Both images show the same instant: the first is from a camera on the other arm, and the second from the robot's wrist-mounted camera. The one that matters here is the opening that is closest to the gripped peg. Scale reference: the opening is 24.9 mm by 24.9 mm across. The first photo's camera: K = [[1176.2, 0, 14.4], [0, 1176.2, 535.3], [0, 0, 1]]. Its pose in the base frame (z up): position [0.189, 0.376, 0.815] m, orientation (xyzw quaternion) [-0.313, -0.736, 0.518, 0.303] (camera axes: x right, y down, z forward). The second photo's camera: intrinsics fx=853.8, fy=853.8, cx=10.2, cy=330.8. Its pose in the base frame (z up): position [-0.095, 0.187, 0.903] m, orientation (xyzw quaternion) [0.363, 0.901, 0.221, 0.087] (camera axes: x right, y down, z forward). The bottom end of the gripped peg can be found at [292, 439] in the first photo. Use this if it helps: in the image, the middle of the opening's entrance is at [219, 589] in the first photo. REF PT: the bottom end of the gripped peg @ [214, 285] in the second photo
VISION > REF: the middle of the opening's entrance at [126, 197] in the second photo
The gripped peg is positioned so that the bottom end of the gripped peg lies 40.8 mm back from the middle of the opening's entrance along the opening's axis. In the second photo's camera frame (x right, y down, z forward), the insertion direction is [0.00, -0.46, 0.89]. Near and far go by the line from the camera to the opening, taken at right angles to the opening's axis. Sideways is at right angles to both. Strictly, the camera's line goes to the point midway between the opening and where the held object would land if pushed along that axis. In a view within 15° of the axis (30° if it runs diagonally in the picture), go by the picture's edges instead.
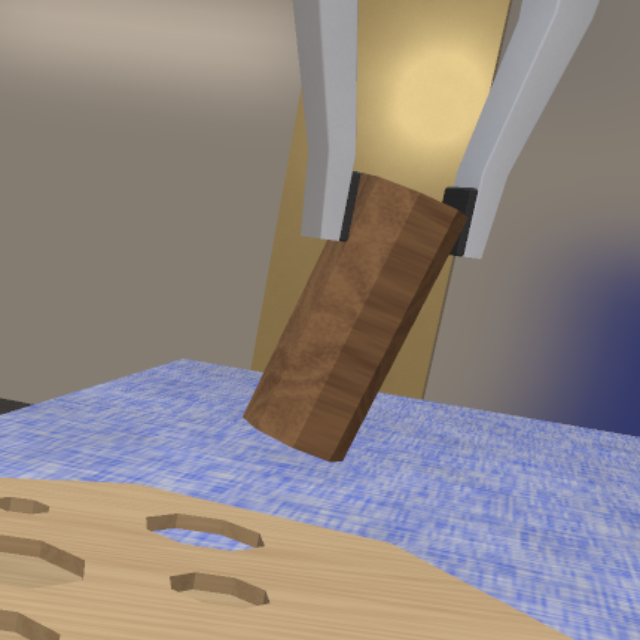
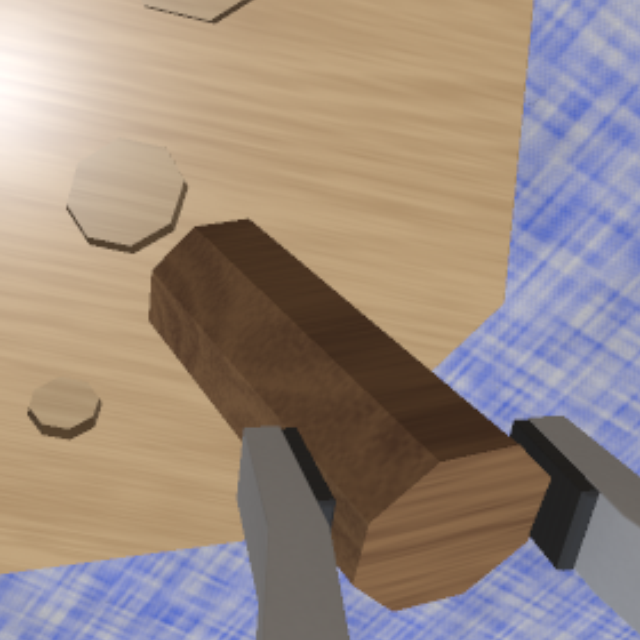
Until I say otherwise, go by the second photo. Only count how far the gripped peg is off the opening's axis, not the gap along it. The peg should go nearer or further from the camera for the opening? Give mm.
Nearer, 7 mm.

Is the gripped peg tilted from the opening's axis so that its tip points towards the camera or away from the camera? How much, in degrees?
Towards, 10.8°

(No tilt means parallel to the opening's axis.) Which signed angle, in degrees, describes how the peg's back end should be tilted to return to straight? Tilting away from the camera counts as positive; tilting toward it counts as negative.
-10.8°

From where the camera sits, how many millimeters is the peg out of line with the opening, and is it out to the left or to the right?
8 mm, to the right

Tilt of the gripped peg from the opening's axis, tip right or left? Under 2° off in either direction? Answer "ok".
Left
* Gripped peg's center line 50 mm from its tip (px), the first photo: [389, 244]
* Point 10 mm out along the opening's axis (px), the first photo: [225, 552]
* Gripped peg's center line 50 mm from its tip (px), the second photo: [389, 467]
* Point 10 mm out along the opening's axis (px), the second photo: [132, 213]
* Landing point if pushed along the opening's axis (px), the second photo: [174, 208]
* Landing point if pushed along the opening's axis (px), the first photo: [261, 596]
